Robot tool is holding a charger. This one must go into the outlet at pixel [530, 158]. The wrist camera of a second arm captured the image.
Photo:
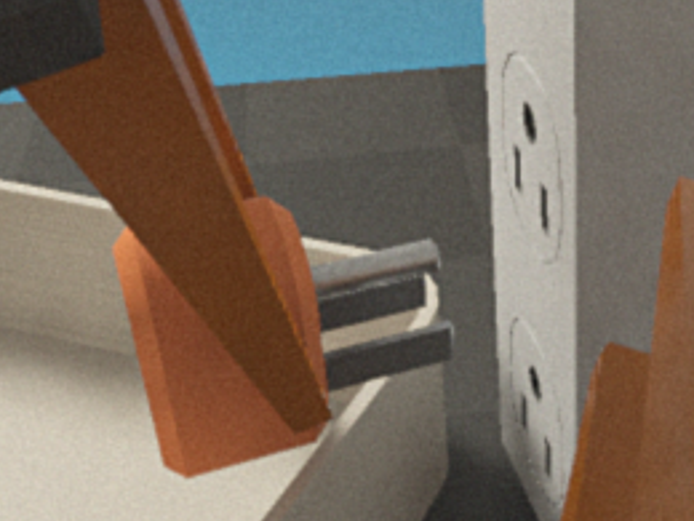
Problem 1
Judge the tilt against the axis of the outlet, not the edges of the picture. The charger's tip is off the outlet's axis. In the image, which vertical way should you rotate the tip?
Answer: Down
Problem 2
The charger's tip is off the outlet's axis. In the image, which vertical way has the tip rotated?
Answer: Up
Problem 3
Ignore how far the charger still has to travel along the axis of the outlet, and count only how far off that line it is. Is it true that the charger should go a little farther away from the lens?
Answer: No
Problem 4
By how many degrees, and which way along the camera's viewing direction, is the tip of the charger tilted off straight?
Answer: 2° away from the camera
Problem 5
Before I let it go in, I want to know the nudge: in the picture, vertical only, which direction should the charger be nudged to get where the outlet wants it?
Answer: Up
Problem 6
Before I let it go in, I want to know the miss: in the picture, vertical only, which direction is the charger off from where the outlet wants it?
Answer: Down
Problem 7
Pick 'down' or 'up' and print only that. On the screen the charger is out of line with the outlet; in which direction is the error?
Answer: down
